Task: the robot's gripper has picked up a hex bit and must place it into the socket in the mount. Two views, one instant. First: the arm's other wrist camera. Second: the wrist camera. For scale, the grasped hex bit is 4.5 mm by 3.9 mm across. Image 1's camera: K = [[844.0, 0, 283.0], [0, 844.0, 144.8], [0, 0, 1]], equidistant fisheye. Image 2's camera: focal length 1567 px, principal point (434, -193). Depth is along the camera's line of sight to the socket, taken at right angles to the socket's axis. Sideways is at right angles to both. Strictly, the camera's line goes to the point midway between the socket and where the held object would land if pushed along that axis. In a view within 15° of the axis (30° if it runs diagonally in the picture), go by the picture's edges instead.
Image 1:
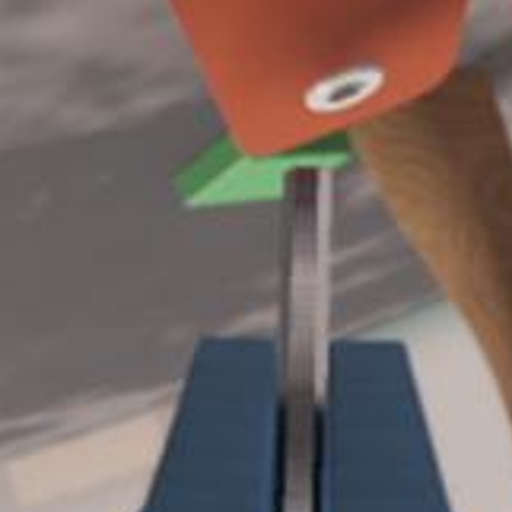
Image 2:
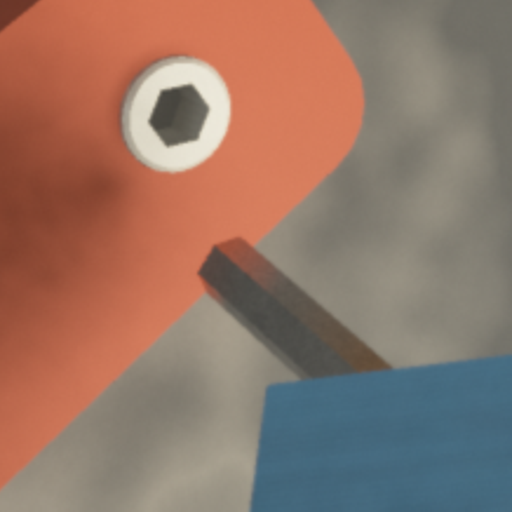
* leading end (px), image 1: (306, 170)
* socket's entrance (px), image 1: (347, 91)
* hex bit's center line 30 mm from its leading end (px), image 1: (298, 496)
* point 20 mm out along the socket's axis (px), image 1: (425, 270)
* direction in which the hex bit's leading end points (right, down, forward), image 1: [0.03, -0.95, 0.30]
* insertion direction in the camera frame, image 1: [-0.36, -0.88, 0.31]
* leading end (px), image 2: (221, 262)
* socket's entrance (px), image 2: (179, 115)
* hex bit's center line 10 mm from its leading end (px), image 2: (310, 341)
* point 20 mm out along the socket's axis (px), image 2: (303, 170)
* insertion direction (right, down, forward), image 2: [-0.53, -0.01, 0.85]
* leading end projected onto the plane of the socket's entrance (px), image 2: (178, 236)
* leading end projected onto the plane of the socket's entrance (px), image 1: (277, 99)

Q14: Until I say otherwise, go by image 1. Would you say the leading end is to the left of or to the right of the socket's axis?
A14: left

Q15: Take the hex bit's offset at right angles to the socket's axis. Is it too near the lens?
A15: Yes

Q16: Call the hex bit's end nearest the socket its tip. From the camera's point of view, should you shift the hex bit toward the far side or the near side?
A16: The far side

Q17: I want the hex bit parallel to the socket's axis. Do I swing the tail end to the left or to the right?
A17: right

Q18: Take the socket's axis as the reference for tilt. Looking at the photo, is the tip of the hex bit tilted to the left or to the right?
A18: To the right.

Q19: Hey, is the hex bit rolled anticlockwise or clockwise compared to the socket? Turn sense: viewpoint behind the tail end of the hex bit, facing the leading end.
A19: clockwise

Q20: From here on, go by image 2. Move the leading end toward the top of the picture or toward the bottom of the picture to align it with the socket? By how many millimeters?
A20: up, 7.6 mm

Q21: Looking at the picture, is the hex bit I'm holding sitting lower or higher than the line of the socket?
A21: lower
